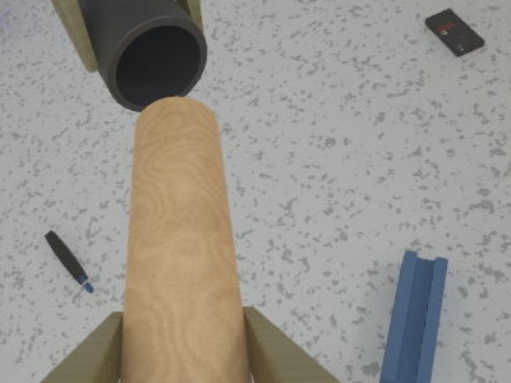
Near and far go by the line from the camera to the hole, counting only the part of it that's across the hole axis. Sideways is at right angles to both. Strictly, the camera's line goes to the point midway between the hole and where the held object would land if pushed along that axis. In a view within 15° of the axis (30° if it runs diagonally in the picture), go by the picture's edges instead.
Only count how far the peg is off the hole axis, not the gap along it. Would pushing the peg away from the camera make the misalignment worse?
Yes
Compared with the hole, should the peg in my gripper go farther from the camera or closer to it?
It should go closer to the camera.
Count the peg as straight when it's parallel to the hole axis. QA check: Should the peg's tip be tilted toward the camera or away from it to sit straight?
The tip should be tilted 15° toward the camera.
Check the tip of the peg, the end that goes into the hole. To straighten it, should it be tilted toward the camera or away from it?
Toward the camera
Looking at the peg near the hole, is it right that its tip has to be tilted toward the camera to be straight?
Yes
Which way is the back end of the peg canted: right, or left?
It's canted left.
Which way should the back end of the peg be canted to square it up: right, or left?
It should be canted right.
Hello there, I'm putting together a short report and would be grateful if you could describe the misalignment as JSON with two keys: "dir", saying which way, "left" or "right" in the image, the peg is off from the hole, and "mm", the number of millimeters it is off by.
{"dir": "left", "mm": 6}
